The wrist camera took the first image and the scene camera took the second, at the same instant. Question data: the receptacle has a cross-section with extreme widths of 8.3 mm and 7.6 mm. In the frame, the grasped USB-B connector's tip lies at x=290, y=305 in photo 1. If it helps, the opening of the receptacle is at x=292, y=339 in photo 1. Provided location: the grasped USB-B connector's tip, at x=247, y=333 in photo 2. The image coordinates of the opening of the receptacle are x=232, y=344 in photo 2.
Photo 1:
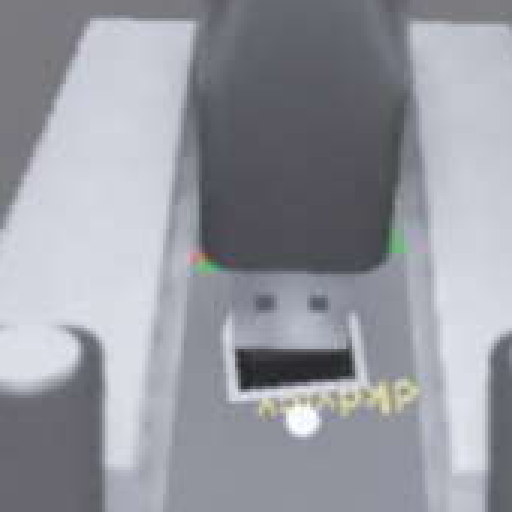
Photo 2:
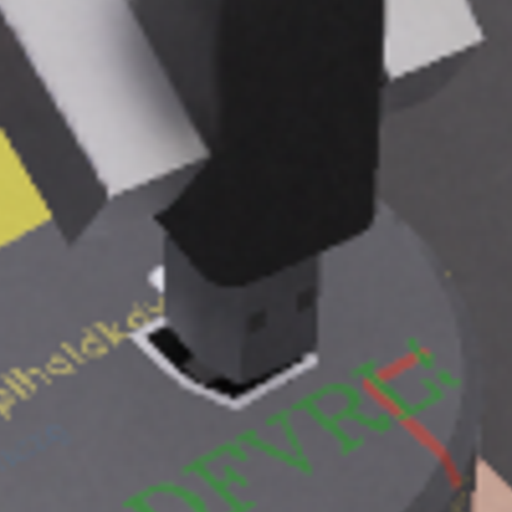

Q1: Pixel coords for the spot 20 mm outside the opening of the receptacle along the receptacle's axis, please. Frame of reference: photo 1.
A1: x=293, y=164
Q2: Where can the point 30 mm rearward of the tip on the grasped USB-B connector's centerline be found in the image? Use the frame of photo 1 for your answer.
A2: x=303, y=20
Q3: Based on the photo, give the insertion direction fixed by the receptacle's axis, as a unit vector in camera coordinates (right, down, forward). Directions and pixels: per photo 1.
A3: [-0.02, 0.69, 0.72]
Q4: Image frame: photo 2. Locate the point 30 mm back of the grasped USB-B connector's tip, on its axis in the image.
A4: x=261, y=3
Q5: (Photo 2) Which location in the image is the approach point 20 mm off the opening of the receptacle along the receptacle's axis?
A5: x=247, y=125
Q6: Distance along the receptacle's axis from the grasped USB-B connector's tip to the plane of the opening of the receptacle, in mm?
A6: 2.2 mm
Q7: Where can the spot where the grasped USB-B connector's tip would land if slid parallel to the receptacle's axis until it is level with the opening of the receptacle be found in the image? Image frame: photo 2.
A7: x=245, y=356
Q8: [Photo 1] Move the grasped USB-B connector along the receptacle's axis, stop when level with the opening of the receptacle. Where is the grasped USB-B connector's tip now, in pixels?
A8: x=289, y=323
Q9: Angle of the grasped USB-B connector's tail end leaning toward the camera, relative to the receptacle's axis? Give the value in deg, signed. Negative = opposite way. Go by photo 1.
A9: 0
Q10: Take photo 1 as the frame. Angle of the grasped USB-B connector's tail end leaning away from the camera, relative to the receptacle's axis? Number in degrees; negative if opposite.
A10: 0
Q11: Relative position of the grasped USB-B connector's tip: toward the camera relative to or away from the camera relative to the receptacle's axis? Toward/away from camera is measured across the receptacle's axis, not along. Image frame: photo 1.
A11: Away
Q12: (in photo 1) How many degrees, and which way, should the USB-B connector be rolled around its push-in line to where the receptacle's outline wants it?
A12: 7° counterclockwise.
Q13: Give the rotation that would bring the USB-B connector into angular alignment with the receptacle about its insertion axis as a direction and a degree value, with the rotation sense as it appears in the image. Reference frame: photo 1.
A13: anticlockwise 7 deg
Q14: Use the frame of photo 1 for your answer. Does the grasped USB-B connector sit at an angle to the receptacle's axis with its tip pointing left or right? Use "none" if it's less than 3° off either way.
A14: none
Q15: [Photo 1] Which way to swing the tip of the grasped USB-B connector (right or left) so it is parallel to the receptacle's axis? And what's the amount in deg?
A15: Right, 1°
